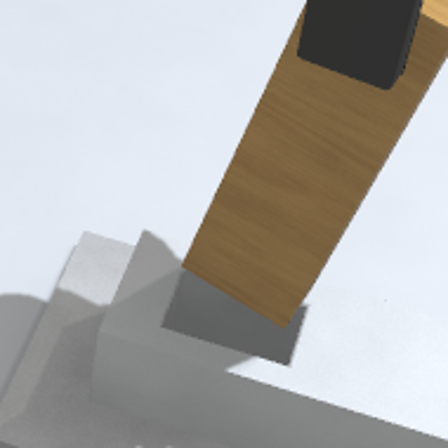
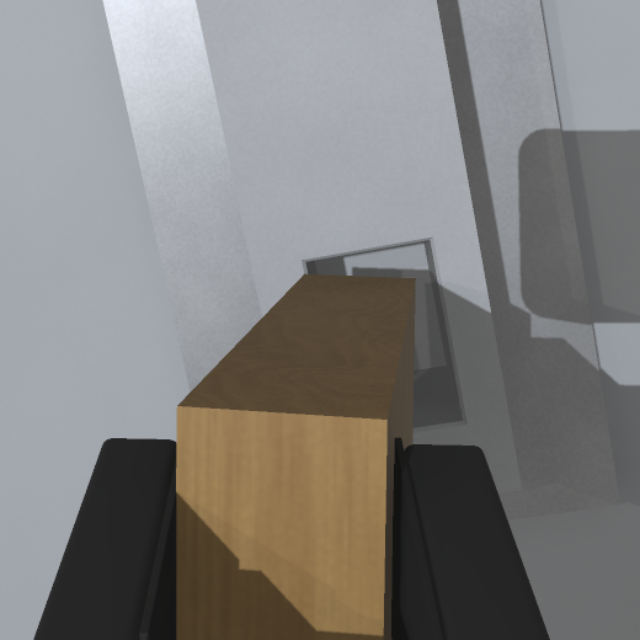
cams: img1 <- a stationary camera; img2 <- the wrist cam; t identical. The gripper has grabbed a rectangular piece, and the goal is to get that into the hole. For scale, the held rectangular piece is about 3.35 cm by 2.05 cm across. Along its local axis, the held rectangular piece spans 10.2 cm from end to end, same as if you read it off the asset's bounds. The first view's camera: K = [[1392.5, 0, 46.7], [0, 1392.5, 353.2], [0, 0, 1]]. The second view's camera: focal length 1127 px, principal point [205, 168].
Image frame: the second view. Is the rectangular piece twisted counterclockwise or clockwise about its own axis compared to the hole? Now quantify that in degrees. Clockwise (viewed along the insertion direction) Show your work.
Across its tip, its midline runs from [303, 362] to [414, 368]
Matched to the hole, that would run from [303, 373] to [413, 358]
So it's rolled about 11° clockwise
Answer: 11 deg clockwise
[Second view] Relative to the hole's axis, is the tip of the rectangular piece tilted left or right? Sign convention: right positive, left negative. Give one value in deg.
5
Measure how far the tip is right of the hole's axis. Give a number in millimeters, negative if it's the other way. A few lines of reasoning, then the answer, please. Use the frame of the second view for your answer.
Tip at [357, 365], hole at [384, 342]
Gap along the axis ≈ 10.3 mm
Pushed straight in, it lands at [356, 347]
Its miss has a component of 28.9 px left
Scale that way ≈ 5.19 px/mm
Offset = 28.9 / 5.19 = 5.6 mm
Answer: -5.6
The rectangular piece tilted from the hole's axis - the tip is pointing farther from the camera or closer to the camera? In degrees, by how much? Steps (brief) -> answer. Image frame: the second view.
Tip at [357, 365]
50 mm back along its center line: [331, 438]
If it were straight, that would be at [368, 490]
The difference has a component of 52.8 px closer to the camera
At about 6.59 px/mm, that's 52.8 / 6.59 = 8.0 mm
Its tail end leans asin(8.0 / 50) = 9° that way, so its tip points farther from the camera
Answer: 9 deg farther
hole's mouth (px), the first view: [235, 315]
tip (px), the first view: [246, 277]
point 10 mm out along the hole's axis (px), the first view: [241, 291]
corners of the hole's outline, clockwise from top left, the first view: [184, 268], [307, 305], [288, 365], [161, 325]
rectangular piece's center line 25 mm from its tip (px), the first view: [279, 215]
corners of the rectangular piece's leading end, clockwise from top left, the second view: [304, 274], [415, 278], [412, 459], [301, 451]
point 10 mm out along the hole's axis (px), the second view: [387, 360]
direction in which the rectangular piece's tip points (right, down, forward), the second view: [0.21, -0.04, 0.98]
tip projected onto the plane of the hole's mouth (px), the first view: [240, 301]
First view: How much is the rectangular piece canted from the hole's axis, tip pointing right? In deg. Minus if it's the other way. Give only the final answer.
-10
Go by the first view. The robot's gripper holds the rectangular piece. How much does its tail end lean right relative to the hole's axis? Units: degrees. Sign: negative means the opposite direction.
10
